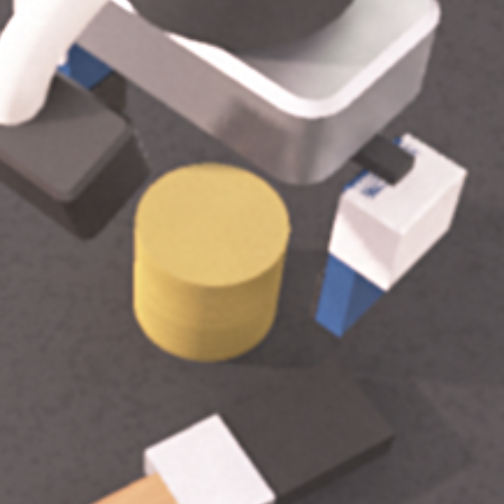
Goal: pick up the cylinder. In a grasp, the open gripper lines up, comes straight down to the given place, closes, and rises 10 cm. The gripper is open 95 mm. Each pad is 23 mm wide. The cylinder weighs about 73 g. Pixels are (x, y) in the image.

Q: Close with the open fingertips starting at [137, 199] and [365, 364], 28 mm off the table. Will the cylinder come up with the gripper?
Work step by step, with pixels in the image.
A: Way in: clear.
The fingers overlap it by 16 mm from their tips.
Width at the pads: 47 mm
Once gripped, the pads press on it head-on.
Weight: about 73 g
Center of mass: [208, 263], 1 mm horizontally from the middle of where it's gripped
The pads can hold that.
Answer: Yes
